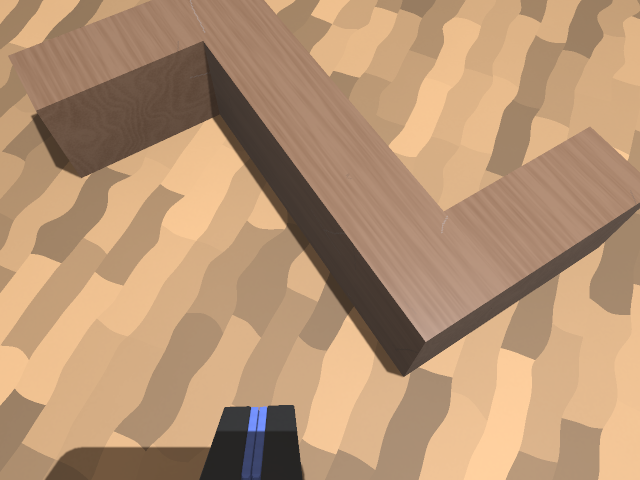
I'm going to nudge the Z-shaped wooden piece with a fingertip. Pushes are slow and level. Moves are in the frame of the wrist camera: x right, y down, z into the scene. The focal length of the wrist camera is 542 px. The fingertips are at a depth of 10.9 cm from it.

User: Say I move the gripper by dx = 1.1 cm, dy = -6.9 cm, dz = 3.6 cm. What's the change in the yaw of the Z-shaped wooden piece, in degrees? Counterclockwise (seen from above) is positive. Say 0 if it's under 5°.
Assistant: 16

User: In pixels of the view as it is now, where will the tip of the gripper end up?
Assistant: [316, 130]

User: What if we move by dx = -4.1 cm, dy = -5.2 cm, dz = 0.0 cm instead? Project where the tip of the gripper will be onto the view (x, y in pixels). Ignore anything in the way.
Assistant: [59, 177]

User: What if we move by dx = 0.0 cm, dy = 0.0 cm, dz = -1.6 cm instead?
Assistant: [250, 469]

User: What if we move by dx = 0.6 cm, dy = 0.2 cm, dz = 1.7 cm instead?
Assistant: [295, 420]
